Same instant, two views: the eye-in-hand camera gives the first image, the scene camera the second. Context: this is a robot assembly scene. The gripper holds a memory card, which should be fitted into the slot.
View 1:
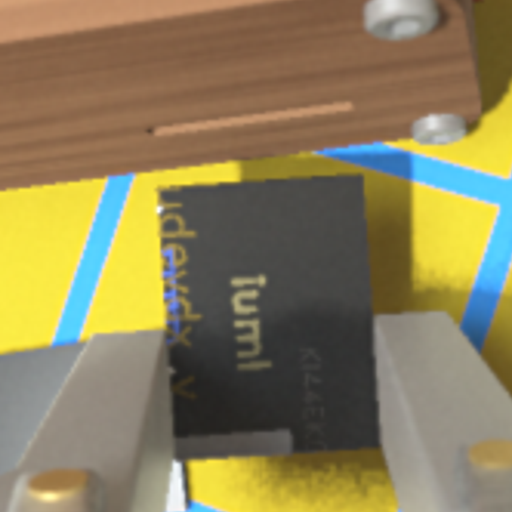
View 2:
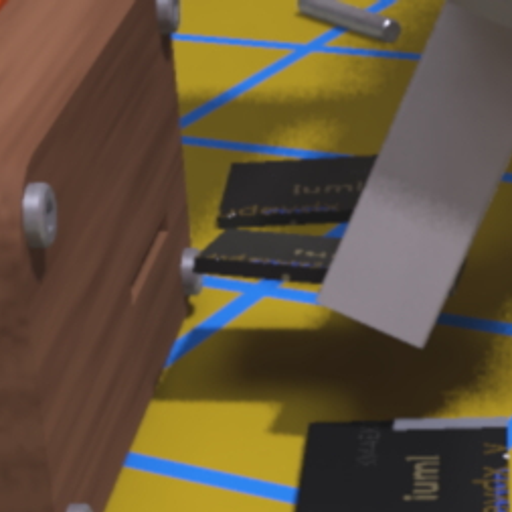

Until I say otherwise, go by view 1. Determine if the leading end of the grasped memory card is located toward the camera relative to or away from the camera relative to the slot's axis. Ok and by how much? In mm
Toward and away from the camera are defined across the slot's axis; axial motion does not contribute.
0.5 mm toward

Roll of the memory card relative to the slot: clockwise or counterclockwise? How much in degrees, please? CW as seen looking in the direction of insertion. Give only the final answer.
13.3° clockwise

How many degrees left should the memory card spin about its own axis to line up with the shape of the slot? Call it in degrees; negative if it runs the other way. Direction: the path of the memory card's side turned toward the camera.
13.3

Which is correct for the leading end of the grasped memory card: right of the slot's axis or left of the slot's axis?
Right

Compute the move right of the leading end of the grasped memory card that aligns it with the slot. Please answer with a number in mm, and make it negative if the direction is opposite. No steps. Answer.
-0.9

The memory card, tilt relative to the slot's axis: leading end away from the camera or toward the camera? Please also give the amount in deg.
6.4° toward

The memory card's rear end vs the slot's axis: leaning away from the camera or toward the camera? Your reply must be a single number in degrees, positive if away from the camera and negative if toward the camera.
6.4

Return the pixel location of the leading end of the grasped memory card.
[259, 181]

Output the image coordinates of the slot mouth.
[248, 119]

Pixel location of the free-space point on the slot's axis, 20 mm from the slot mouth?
[259, 287]

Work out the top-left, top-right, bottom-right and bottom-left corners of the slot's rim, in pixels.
[144, 129], [349, 101], [354, 109], [152, 136]

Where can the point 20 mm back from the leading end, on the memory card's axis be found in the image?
[271, 352]

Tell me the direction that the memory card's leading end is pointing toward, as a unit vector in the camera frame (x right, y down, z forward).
[-0.07, -1.00, -0.01]

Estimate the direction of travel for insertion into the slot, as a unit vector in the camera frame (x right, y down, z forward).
[-0.07, -0.99, 0.10]

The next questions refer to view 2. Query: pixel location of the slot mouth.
[150, 256]

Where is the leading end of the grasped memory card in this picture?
[209, 249]

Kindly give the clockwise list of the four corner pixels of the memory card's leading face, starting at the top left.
[193, 256], [225, 227], [224, 243], [192, 273]

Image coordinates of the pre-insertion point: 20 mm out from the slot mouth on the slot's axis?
[304, 252]

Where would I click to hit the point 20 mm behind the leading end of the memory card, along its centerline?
[365, 263]

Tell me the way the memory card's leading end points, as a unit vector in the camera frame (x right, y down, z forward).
[-0.97, -0.11, 0.23]

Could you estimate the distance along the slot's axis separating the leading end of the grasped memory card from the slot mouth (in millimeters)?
7.6

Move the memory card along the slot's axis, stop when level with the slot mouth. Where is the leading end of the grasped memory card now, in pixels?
[151, 251]

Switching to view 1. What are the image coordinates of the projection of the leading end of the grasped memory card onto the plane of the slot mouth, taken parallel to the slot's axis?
[255, 117]

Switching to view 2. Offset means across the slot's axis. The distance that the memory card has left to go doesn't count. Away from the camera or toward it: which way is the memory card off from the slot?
away

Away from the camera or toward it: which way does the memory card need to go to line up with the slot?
toward

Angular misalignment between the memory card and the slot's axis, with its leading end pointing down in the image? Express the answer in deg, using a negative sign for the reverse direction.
-6.3
